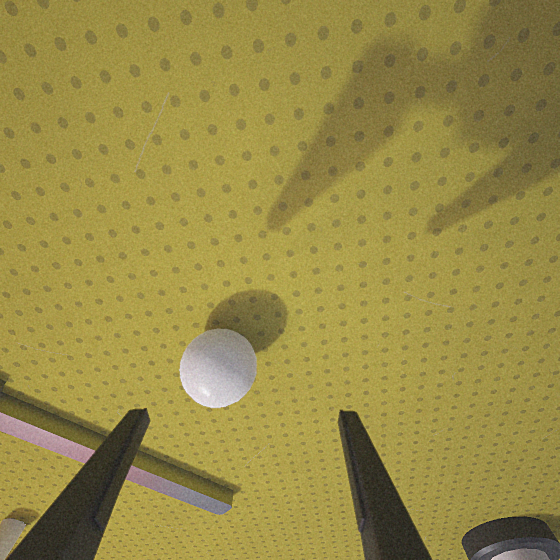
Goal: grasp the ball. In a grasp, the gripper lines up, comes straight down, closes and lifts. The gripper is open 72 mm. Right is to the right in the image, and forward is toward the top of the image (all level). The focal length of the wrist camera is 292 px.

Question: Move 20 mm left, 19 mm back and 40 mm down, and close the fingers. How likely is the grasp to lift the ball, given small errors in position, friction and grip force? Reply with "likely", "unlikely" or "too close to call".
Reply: too close to call

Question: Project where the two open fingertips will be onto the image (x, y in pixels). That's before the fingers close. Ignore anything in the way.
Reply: (149, 371) and (284, 373)

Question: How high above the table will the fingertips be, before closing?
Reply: 35 mm

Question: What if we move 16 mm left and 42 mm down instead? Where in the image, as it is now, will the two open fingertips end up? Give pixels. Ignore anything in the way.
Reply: (149, 341) and (291, 343)

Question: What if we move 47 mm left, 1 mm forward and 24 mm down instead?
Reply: (65, 365) and (225, 366)

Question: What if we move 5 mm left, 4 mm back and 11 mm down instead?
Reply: (148, 396) and (320, 397)

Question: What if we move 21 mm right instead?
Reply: (205, 414) and (394, 415)
